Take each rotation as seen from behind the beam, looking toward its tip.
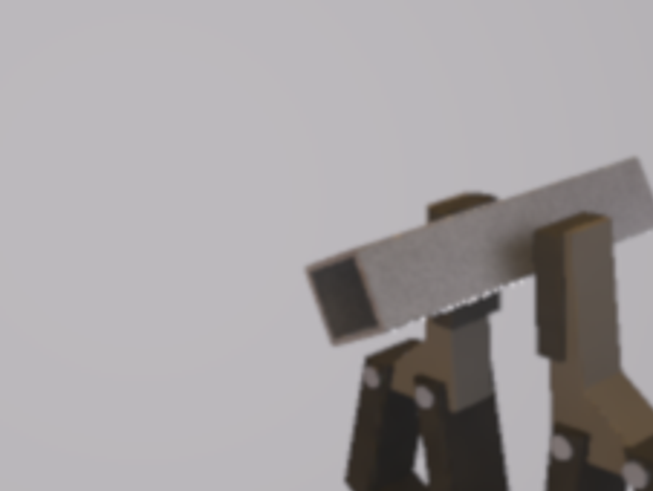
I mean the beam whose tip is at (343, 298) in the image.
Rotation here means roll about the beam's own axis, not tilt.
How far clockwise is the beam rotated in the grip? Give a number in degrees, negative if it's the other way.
24.6
